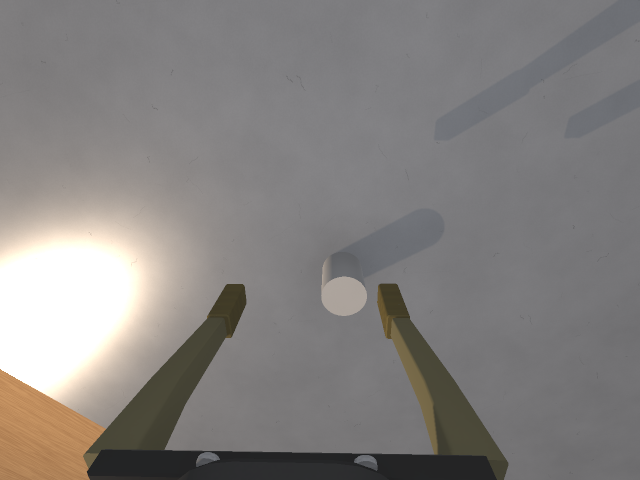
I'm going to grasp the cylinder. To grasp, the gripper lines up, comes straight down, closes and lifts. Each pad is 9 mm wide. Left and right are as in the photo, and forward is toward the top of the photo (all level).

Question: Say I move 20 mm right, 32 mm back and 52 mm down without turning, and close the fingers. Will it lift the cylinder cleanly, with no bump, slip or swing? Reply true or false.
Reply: true

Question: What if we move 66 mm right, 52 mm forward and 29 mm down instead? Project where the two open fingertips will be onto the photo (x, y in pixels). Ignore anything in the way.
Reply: (377, 179) and (506, 177)

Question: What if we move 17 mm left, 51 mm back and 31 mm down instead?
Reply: (238, 335) and (338, 336)

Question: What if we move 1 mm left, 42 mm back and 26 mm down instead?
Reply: (260, 330) and (365, 330)

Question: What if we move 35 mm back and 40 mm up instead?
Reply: (230, 416) and (384, 418)
